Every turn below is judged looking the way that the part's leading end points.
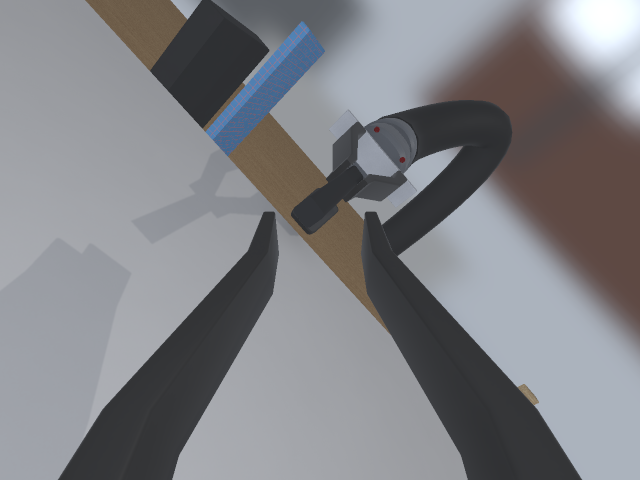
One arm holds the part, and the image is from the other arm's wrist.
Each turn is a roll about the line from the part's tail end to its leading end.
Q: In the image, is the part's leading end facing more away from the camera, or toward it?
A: toward
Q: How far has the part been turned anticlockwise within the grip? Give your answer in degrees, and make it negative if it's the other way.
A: +5
